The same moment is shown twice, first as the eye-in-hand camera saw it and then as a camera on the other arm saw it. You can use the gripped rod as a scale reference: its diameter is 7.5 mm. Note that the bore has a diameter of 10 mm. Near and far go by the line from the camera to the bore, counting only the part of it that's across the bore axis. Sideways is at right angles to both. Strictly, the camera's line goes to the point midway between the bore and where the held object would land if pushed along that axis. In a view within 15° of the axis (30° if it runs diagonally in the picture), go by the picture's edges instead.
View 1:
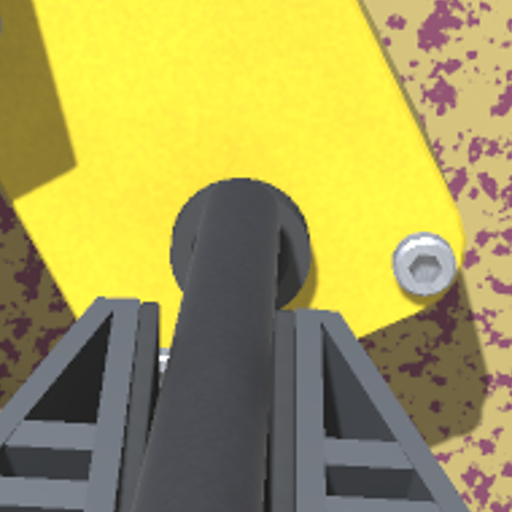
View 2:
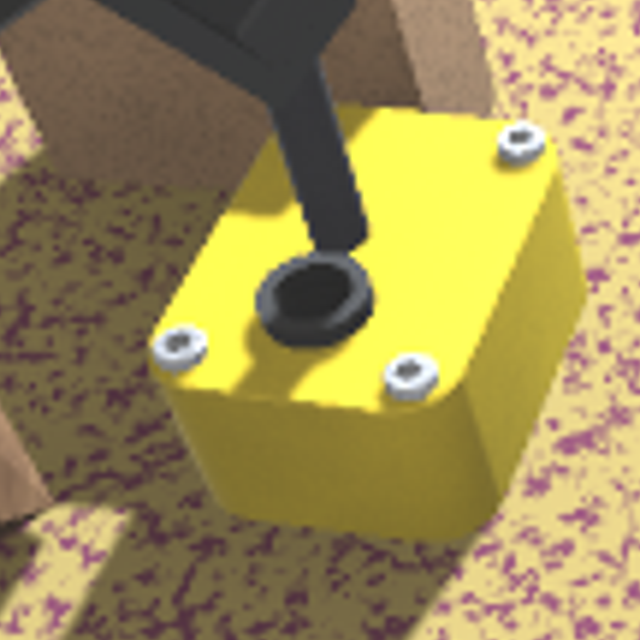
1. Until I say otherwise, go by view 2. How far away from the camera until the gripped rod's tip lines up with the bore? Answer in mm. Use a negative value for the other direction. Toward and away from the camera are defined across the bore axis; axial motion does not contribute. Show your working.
View 2: tip at (340, 235), bore at (312, 291)
View 1: tip at (241, 216), bore at (240, 256)
Let g be the gap along the axis, d the offset away from view 2's camera, and s the offset to the right in view 2
s ≈ 5.5 mm
In view 2 it looks 5.3 mm out along the axis: 0.75 g + 0.66 d - 0.01 s = 5.3
In view 1 it looks 0.0 mm across the axis (right is positive): -0.88 d + 0.47 s = 0.0
Solving: g = 4.6 mm, d = 2.9 mm
Answer: -2.9
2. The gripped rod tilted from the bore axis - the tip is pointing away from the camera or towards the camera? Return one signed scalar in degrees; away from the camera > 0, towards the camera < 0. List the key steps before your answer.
Tip at (340, 235)
10 mm back along its center line: (320, 170)
If it were straight, that would be at (319, 174)
The difference has a component of 3.6 px away from the camera
At about 5.39 px/mm, that's 3.6 / 5.39 = 0.7 mm
Its rear end leans asin(0.7 / 10) = 4° that way, so its tip points towards the camera
Answer: -4
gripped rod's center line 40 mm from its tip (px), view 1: (208, 442)
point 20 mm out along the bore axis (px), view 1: (238, 361)
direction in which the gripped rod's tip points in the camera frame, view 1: [0.05, -0.16, 0.99]
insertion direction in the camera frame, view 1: [0.01, -0.21, 0.98]
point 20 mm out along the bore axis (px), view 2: (265, 167)
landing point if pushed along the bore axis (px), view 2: (350, 262)
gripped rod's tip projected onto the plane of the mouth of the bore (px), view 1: (241, 198)
